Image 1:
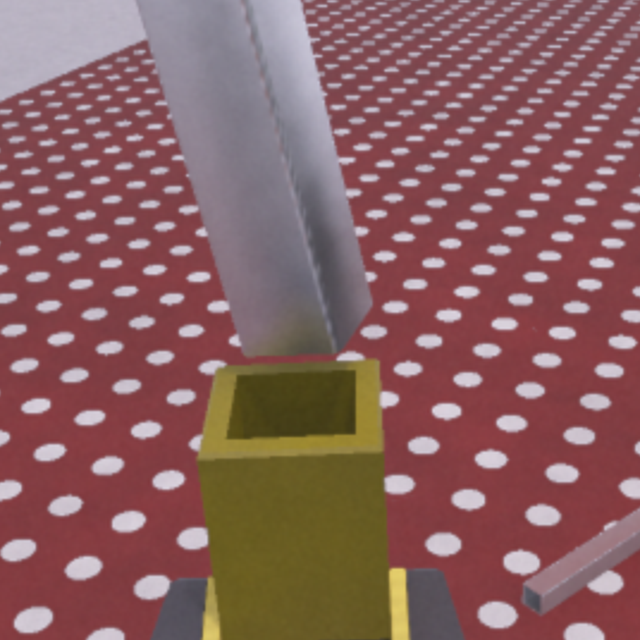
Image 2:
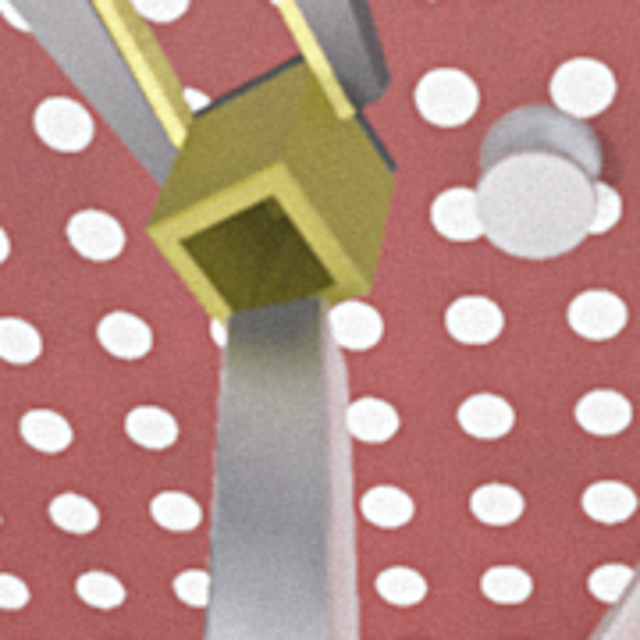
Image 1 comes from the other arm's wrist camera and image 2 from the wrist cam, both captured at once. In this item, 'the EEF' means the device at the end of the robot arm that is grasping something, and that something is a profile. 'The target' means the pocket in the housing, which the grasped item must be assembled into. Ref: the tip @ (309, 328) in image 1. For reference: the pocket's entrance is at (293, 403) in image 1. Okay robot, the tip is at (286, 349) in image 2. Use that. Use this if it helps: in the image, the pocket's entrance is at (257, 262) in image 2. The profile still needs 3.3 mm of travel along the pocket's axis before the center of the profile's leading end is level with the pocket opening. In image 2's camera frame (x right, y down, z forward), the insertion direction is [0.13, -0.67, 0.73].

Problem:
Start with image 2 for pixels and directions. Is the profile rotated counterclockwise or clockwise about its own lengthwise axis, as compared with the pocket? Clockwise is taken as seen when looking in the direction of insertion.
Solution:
clockwise

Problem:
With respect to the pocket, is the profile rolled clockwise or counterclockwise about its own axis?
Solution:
clockwise

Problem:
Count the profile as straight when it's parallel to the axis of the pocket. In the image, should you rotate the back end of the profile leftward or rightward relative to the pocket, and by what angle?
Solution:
Leftward, 7°

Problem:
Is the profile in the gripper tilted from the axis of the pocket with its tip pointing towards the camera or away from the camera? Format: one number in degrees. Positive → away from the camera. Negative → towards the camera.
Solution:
7

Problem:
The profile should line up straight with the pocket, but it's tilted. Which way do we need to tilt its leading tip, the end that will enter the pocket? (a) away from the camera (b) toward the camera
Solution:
b

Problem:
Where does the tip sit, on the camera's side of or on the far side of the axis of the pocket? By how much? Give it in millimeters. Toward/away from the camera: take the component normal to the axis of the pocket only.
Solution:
6.4 mm to the far side

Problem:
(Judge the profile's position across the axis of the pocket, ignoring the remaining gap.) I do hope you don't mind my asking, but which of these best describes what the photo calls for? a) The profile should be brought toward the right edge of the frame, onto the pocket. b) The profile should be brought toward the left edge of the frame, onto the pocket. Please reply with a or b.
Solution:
b
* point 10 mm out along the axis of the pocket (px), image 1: (284, 302)
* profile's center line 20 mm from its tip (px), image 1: (254, 125)
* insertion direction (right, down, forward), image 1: [0.05, 0.88, 0.48]
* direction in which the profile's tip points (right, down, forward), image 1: [0.22, 0.87, 0.45]
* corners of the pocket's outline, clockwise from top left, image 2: (176, 240), (273, 192), (338, 283), (243, 327)
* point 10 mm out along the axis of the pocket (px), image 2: (239, 323)
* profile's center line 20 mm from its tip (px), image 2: (285, 471)
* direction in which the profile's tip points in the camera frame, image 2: [-0.03, -0.61, 0.79]
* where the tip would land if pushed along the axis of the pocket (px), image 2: (291, 329)
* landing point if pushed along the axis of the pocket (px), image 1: (311, 359)

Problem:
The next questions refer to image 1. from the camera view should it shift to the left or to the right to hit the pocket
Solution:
to the left

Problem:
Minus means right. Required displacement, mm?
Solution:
2.0 mm
